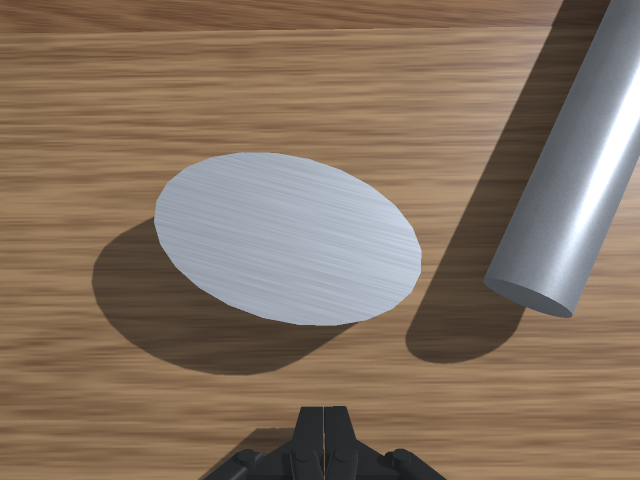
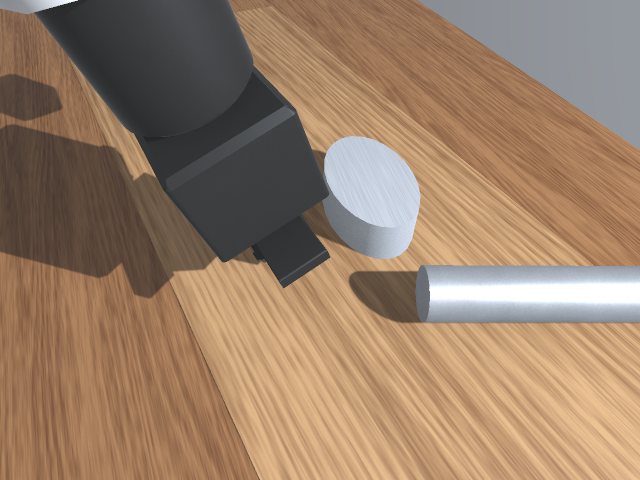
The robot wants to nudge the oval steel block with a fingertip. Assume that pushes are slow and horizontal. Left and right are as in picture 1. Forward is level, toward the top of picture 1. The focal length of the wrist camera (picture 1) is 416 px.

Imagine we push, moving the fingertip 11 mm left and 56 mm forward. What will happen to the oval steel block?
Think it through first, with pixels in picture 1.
The push goes from [323, 437] to [292, 267].
In picture 1, it goes mostly up.
The center of mass is at [289, 241].
The push's line passes through the center of mass.
Pushing up, through the center of mass, slides it with almost no turn.
Answer: It slides along with almost no turn.
